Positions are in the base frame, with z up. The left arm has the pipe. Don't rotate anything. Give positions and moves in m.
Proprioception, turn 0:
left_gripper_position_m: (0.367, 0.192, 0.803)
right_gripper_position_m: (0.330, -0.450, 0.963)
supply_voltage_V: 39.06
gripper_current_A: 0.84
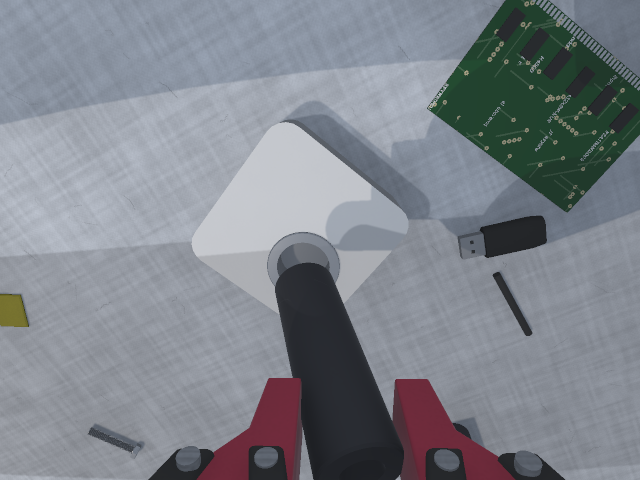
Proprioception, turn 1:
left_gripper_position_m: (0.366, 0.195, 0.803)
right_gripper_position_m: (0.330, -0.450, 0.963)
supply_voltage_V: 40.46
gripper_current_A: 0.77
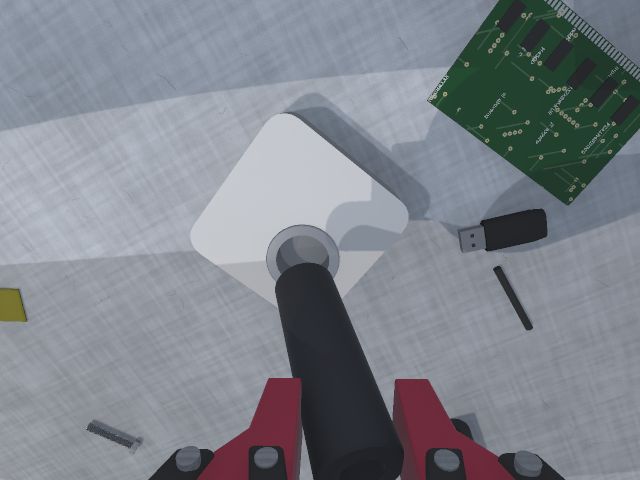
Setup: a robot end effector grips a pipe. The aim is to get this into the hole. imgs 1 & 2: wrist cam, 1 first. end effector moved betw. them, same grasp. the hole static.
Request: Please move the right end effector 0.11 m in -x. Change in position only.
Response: (-0.110, 0.000, 0.000)
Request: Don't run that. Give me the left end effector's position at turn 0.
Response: (0.367, 0.192, 0.803)
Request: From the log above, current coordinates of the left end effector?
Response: (0.366, 0.195, 0.803)
